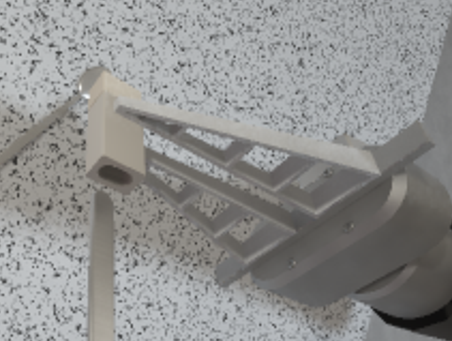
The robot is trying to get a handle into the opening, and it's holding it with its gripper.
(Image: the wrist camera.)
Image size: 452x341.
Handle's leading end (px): [102, 192]
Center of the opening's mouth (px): [115, 176]
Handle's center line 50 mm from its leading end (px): [101, 307]
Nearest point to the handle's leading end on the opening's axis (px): [115, 178]
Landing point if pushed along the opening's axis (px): [102, 190]
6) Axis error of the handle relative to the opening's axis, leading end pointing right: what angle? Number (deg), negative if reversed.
0
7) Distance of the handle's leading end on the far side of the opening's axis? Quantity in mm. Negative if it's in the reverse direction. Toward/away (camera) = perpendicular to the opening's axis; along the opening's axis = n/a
7.6
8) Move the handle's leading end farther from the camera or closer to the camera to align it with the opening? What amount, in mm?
Closer, 7.6 mm
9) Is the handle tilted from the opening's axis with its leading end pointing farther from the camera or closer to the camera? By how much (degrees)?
0°
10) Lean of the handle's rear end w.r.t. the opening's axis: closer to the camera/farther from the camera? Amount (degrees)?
0°
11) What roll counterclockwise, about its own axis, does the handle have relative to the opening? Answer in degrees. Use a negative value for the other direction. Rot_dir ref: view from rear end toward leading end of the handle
1
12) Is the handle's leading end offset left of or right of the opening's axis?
Left
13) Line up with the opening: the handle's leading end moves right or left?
Right
